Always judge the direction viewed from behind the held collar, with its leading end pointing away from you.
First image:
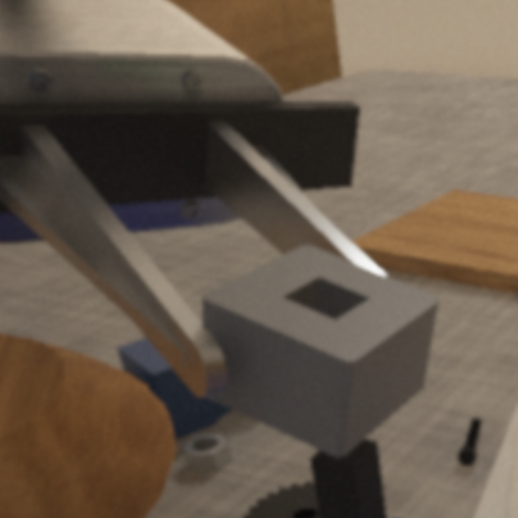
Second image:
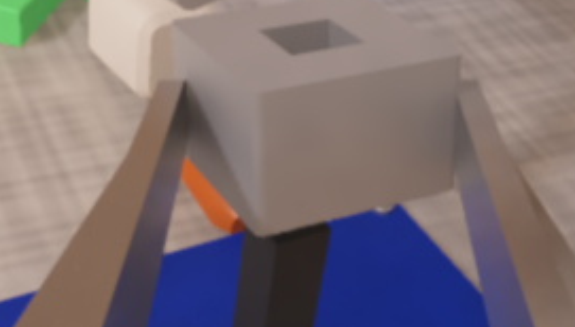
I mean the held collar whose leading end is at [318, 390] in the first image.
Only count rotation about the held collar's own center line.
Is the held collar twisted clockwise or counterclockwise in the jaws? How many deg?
Counterclockwise, 26.5°

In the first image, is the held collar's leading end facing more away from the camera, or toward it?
Away
